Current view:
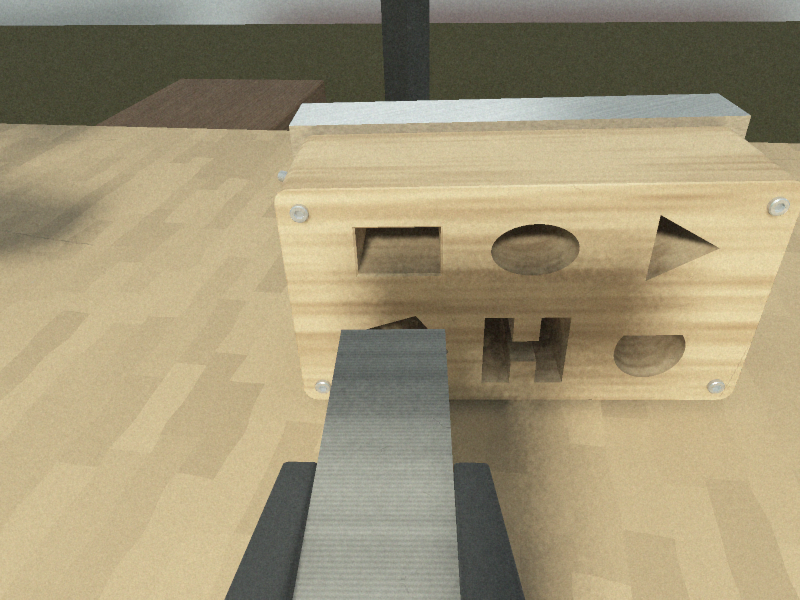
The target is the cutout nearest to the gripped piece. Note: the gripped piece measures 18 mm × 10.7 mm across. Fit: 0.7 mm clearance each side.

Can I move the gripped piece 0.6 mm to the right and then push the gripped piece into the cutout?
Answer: No. That move goes the wrong way. Move the gripped piece 0.6 mm to the left. Then guide it straight in.
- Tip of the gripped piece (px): (394, 353)
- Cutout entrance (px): (398, 252)
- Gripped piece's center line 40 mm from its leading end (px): (382, 560)
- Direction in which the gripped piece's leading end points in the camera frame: [0.03, -0.55, 0.83]
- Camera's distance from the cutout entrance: 13.8 cm
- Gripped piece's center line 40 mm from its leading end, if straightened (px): (380, 560)
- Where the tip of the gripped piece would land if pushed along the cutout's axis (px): (400, 251)
